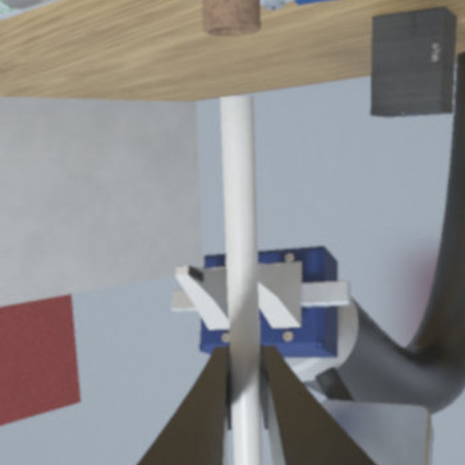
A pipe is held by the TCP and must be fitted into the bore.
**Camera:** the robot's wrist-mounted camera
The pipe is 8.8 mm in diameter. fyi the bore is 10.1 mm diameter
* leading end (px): (237, 96)
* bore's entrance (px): (232, 31)
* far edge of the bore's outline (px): (232, 34)
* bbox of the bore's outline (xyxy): [212, 27, 251, 34]
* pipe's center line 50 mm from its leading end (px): (242, 281)
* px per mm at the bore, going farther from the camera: 0.7
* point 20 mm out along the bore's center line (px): (234, 111)
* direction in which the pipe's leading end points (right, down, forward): [-0.04, -0.96, -0.27]
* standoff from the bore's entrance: 16.3 mm
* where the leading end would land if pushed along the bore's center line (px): (235, 30)

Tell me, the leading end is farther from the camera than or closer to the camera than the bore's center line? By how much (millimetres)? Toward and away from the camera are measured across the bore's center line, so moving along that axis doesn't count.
closer, 0.7 mm

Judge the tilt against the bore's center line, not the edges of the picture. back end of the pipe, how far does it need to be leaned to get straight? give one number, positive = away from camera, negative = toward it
-3°

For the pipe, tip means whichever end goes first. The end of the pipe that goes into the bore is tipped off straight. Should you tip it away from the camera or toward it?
away
